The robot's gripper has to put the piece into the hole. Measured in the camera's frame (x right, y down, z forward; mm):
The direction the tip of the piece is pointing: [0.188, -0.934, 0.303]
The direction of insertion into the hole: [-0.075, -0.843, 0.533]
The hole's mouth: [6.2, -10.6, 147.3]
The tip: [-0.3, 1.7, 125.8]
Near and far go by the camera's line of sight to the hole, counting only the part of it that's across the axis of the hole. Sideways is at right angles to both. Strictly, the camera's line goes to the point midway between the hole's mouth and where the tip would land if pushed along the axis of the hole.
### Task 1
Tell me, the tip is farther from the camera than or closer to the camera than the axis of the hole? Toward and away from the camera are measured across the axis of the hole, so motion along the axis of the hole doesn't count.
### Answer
closer

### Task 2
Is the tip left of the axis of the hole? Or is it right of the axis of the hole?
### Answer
left

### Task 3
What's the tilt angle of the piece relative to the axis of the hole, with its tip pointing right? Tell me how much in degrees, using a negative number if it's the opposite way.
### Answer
16

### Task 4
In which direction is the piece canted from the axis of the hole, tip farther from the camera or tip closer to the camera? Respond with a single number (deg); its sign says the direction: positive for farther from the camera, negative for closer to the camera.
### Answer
-13
